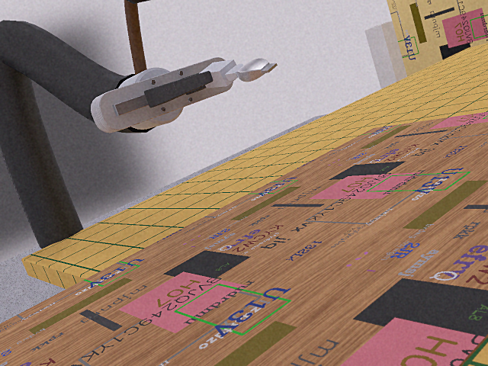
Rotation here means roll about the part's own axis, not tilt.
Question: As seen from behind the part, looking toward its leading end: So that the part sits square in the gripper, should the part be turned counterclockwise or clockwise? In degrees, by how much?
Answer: 17 degrees counterclockwise
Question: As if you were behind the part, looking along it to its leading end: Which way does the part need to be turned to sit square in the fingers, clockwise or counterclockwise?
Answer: Counterclockwise
